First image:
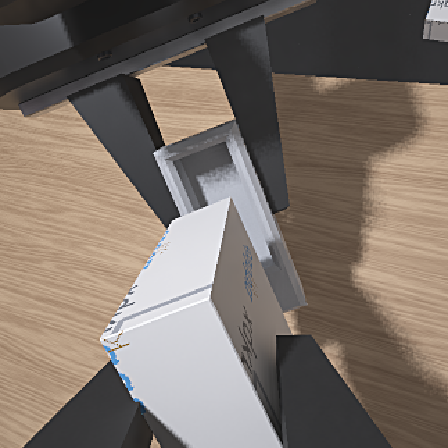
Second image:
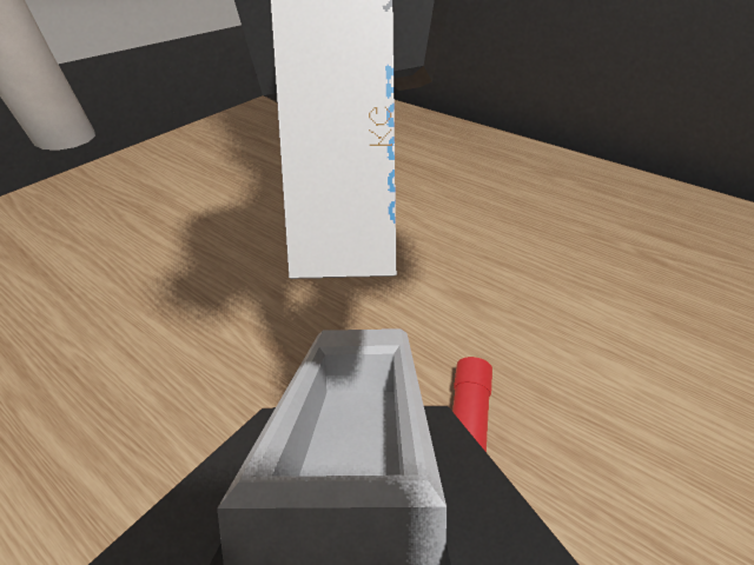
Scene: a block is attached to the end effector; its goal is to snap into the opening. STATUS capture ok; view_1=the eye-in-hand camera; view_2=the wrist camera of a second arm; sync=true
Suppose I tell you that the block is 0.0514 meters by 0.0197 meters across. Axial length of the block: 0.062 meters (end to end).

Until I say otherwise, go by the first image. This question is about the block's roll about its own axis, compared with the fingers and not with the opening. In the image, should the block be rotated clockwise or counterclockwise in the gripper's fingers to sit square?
clockwise
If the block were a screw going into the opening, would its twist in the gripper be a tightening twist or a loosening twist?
It would be a loosening twist of 22 degrees.
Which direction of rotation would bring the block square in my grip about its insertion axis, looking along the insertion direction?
Clockwise
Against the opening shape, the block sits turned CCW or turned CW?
CCW
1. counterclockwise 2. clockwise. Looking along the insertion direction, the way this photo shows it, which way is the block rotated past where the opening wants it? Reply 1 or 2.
1
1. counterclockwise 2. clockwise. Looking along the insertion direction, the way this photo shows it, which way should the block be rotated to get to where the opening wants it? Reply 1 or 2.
2
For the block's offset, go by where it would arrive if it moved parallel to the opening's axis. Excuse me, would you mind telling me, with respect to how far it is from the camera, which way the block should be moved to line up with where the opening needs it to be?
Nearer the camera
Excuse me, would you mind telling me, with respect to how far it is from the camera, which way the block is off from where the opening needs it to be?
Too far from the camera
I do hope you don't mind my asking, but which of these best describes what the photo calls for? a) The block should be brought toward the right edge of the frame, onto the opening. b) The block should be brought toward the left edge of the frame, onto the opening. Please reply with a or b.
b
